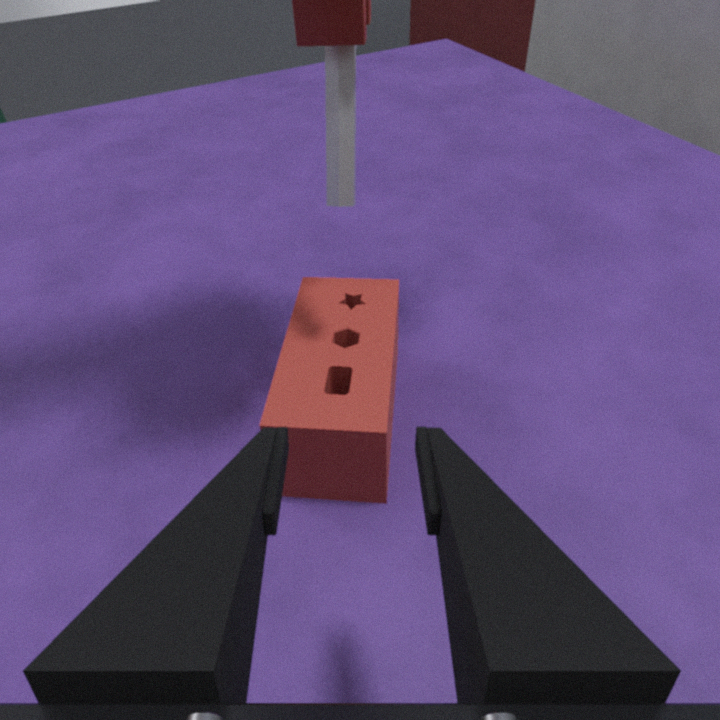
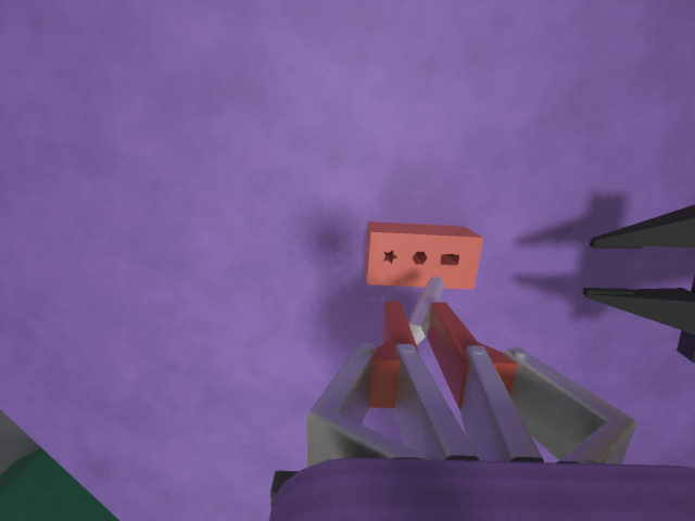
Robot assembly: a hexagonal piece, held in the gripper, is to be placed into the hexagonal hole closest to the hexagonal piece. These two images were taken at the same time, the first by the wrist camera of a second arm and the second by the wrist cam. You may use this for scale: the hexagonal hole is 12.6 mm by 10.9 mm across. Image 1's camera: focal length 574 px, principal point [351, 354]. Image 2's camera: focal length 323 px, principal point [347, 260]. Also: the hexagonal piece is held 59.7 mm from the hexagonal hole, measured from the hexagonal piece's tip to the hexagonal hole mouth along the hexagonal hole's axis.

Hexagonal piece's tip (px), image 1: [341, 205]
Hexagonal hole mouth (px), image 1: [346, 337]
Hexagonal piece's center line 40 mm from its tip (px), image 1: [340, 79]
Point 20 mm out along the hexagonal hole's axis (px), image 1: [343, 299]
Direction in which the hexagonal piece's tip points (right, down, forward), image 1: [0.00, 0.94, 0.35]
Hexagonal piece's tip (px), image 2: [436, 283]
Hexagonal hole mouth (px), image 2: [419, 258]
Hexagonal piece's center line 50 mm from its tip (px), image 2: [422, 314]
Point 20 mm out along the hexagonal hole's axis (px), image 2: [425, 265]
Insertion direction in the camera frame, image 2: [0.00, -0.30, 0.95]
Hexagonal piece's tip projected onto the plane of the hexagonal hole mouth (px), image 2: [417, 256]
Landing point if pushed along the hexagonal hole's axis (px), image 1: [349, 333]
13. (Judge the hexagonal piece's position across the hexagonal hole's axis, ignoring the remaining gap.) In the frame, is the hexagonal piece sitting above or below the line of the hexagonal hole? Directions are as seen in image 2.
Above
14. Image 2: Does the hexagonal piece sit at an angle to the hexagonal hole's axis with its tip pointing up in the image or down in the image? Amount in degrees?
Down, 1°
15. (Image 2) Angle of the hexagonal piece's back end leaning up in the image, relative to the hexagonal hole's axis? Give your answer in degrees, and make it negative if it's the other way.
1
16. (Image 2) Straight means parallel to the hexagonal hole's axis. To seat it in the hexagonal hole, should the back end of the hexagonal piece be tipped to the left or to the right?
right
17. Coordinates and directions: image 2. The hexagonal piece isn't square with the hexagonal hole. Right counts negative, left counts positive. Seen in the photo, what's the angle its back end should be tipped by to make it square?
-23°
